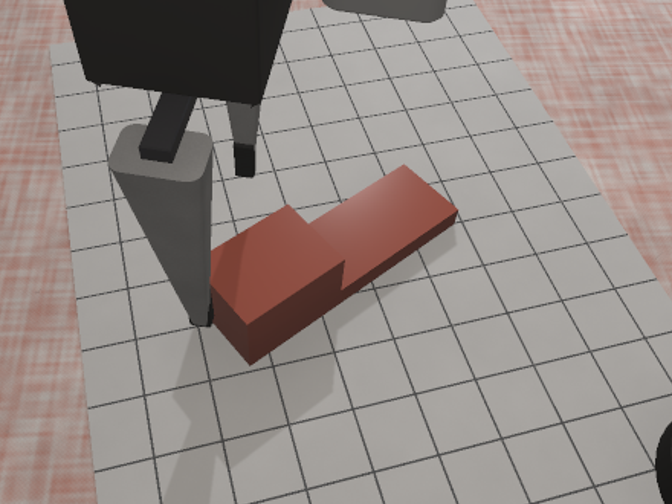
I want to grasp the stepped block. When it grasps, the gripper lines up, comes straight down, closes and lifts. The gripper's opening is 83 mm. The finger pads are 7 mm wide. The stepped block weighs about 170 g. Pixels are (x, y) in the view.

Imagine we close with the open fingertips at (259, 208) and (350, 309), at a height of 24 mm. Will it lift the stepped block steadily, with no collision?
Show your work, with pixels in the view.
Way in: clear.
The fingers overlap it by 19 mm from their tips.
Width at the pads: 46 mm
Once gripped, the pads press on it head-on.
Weight: about 170 g
Center of mass: (305, 265), 1 mm horizontally from the middle of where it's gripped
The pads can hold that.
Answer: Yes
